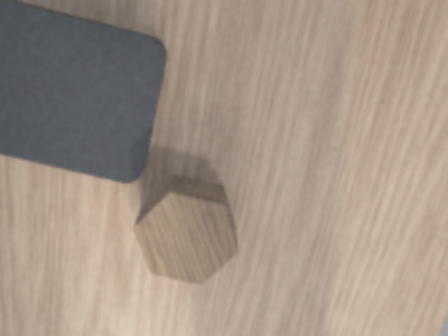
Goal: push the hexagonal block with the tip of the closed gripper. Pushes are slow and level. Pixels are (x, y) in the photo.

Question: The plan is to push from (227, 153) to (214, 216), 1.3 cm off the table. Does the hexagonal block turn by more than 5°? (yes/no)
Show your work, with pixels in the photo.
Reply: In the photo, it goes mostly down.
The center of mass is at (187, 228).
The push's line passes right of the center of mass.
Pushing down, right of the center of mass, turns it clockwise.
Answer: yes
